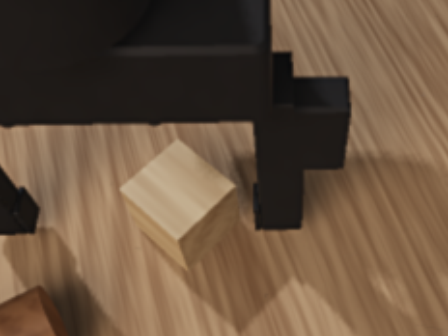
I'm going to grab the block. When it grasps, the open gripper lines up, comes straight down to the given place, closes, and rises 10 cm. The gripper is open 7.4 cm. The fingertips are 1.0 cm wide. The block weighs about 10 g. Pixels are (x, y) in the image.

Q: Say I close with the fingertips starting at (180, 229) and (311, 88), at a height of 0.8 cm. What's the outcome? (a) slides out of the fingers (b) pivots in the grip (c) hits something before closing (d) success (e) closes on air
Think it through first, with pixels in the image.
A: Way in: a finger hits the block at (168, 207).
Answer: c
